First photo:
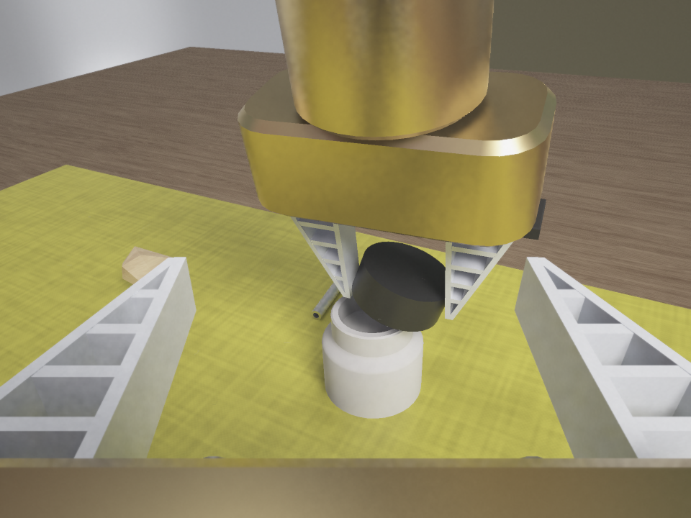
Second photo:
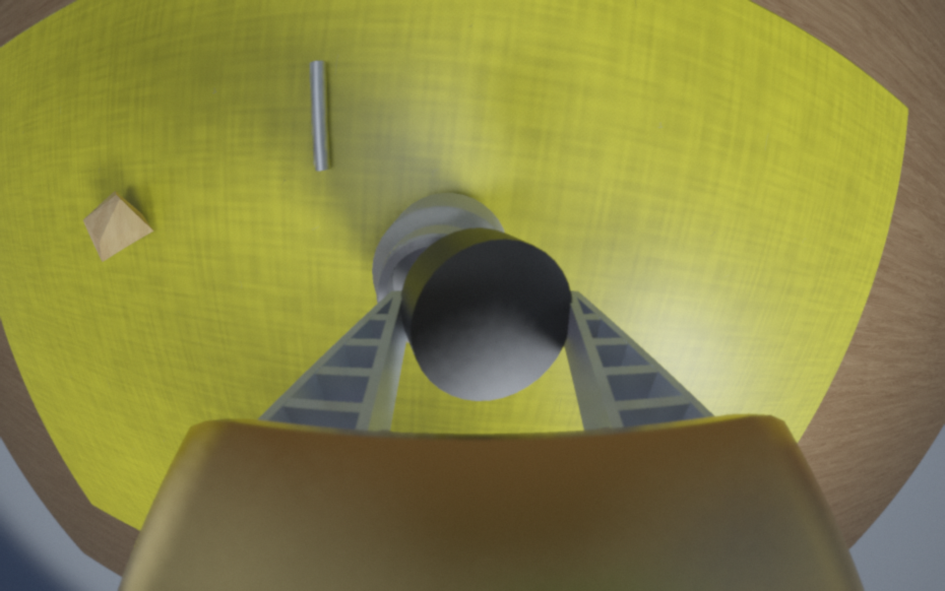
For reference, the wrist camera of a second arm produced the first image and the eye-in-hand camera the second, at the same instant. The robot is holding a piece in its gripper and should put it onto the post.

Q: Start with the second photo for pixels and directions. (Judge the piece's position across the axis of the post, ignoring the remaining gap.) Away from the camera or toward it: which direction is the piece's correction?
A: Away from the camera.
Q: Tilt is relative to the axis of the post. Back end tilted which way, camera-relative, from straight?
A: Toward the camera.
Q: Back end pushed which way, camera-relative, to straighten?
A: Away from the camera.
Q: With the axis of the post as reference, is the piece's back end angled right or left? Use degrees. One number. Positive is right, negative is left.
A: 17.4
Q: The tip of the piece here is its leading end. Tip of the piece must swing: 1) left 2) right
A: 2
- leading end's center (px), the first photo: (395, 299)
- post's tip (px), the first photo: (372, 311)
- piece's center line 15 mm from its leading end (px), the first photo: (405, 277)
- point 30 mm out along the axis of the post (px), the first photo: (371, 263)
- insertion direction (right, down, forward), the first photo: [0.04, 0.85, 0.52]
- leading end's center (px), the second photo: (474, 302)
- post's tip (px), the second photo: (438, 297)
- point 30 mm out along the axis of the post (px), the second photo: (430, 340)
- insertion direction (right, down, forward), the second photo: [0.00, -0.38, 0.92]
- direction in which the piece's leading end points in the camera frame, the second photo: [-0.31, -0.30, 0.90]
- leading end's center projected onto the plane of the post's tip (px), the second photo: (474, 291)
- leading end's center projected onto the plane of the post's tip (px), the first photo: (395, 313)
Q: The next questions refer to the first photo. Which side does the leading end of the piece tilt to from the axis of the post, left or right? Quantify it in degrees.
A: left, 18.4°
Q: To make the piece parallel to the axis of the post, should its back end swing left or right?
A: left
